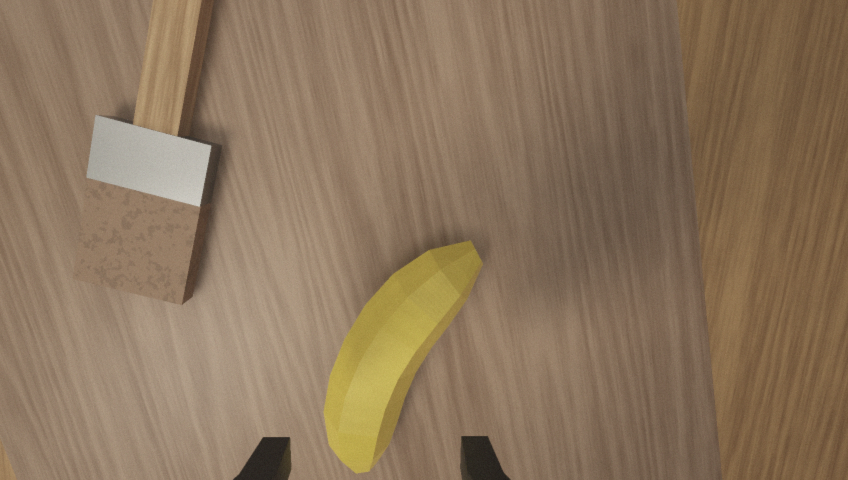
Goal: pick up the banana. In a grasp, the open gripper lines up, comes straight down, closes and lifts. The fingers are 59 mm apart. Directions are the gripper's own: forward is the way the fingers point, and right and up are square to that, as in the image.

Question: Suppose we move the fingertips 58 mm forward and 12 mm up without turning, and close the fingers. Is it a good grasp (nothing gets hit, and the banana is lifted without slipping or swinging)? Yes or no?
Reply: Yes
